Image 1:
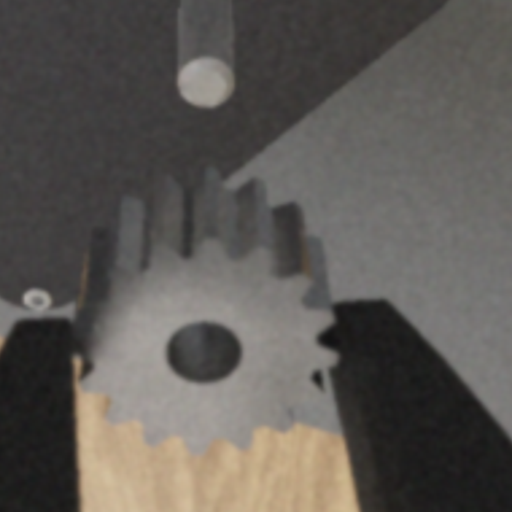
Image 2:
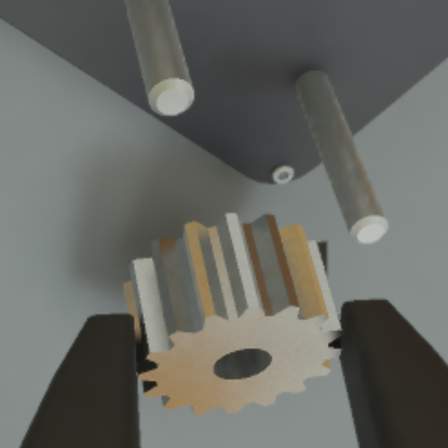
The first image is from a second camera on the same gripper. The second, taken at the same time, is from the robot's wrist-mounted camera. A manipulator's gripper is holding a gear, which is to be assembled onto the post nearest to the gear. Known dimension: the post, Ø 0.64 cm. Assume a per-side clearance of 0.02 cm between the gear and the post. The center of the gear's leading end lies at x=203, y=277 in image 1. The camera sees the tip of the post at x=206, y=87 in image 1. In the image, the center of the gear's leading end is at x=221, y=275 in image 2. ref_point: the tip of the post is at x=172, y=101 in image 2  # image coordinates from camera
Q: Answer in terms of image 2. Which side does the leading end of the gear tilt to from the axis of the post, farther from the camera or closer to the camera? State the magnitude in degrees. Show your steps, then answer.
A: Leading end at x=221, y=275
10 mm back along its center line: x=238, y=347
If it were straight, that would be at x=238, y=340
The difference has a component of 6.7 px farther from the camera
At about 5.36 px/mm, that's 6.7 / 5.36 = 1.2 mm
Its rear end leans asin(1.2 / 10) = 7° that way, so its leading end points closer to the camera
Answer: 7 degrees closer
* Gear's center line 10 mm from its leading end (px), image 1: x=203, y=338
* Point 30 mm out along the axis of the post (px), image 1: x=207, y=254
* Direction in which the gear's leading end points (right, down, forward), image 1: [0.03, -0.58, 0.81]
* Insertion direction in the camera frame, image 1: [0.03, -0.68, 0.73]
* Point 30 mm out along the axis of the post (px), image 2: x=213, y=260
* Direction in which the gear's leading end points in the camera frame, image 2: [-0.18, -0.84, 0.51]
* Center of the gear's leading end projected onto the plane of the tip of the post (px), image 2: x=175, y=99
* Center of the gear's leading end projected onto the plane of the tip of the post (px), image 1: x=202, y=90
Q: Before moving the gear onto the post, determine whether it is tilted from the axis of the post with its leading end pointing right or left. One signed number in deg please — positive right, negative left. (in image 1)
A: 0
